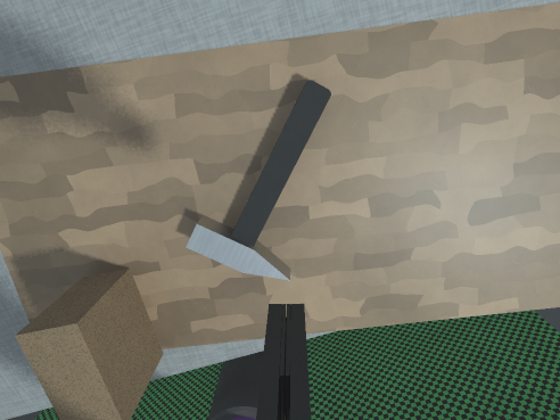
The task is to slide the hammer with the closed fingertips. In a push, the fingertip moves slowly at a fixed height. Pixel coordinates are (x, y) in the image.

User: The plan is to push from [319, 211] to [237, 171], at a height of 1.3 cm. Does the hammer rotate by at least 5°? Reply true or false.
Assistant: true
